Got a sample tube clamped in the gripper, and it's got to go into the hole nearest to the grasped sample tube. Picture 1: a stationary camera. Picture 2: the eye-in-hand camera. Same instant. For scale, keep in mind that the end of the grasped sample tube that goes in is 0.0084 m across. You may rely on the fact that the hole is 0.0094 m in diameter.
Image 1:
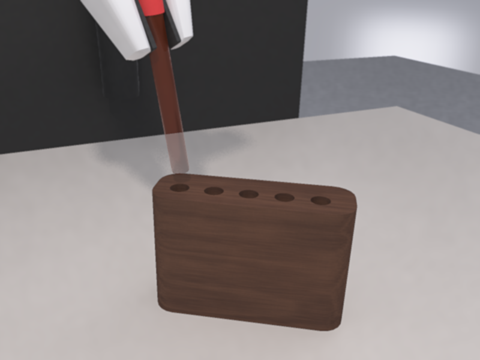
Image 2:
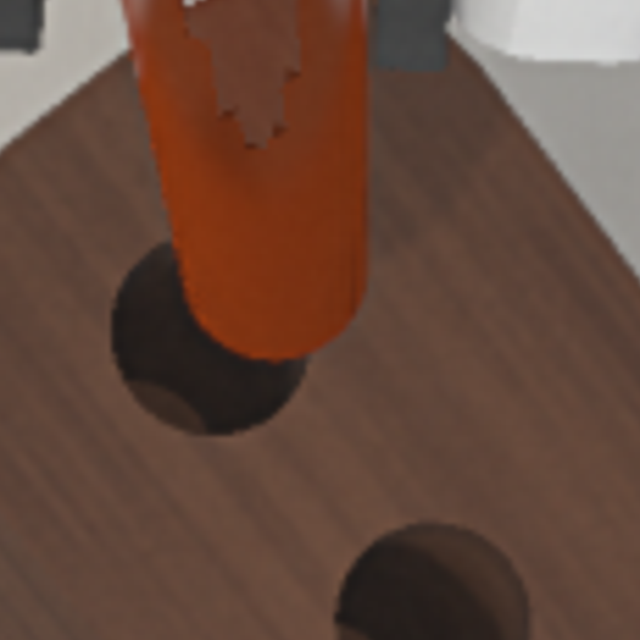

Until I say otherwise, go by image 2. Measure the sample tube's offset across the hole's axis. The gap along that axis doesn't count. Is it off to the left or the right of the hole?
right
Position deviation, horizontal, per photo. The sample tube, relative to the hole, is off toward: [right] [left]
Right
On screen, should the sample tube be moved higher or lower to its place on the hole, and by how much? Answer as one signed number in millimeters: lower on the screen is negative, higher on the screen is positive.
-1.4 mm
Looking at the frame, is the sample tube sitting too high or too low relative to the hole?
Too high
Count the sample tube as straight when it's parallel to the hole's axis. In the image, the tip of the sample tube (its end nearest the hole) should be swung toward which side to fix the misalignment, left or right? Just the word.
left
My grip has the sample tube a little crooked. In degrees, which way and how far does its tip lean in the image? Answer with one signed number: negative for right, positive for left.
-9°
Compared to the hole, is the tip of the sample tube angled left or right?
Right.
